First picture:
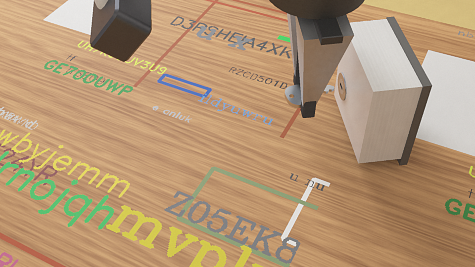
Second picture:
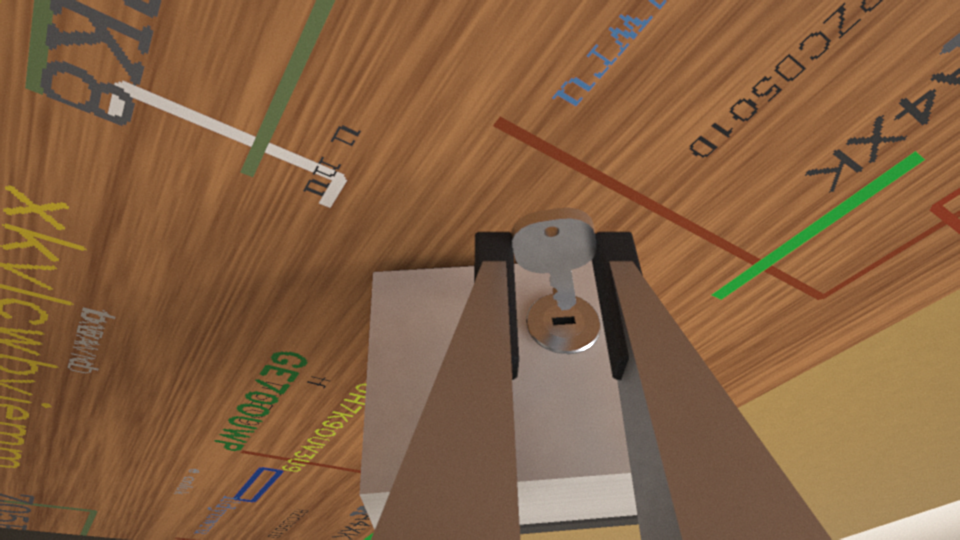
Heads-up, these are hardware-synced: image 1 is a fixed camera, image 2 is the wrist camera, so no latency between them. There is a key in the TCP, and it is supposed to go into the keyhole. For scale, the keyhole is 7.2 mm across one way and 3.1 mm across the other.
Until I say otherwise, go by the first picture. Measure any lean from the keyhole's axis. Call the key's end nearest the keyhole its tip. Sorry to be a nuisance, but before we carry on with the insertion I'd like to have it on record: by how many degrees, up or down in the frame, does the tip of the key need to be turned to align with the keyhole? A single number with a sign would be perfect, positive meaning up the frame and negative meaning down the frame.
-6°
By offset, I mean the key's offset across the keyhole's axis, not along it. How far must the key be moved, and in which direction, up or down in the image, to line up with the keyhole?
0.8 mm up
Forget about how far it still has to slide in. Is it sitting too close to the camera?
No
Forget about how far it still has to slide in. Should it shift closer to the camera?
Yes
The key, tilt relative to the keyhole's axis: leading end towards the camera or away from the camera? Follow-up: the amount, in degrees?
Away, 12°
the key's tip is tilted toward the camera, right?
no
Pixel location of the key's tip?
(333, 88)
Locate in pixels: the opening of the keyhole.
(341, 86)
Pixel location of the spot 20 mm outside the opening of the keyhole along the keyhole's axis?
(316, 88)
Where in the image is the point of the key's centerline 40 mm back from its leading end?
(288, 98)
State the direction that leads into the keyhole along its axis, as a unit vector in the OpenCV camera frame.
[0.99, -0.11, 0.05]
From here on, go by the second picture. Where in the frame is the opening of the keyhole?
(563, 320)
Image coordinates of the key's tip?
(565, 306)
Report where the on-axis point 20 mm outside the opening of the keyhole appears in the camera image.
(571, 278)
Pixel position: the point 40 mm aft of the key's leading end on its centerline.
(549, 218)
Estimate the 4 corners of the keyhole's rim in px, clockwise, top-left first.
(551, 317), (574, 316), (576, 324), (552, 325)
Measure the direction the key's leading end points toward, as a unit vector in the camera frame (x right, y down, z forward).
[0.21, 0.59, 0.78]
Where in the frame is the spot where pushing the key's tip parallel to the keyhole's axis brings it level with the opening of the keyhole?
(563, 318)
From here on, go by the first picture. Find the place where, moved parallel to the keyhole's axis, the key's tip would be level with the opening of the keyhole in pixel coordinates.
(341, 87)
